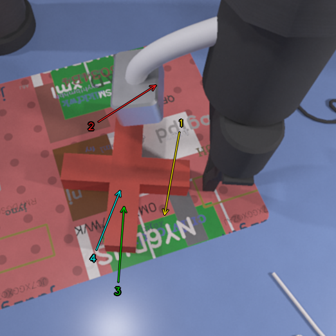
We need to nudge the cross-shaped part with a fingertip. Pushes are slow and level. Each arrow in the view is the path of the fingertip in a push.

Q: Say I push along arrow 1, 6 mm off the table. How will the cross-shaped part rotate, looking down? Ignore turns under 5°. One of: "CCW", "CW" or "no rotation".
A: CW
